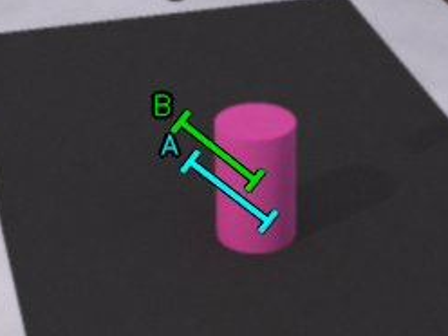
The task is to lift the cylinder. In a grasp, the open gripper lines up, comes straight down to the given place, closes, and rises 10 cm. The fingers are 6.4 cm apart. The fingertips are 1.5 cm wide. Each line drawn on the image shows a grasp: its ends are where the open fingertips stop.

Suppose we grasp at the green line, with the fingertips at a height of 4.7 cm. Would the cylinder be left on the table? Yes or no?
Yes
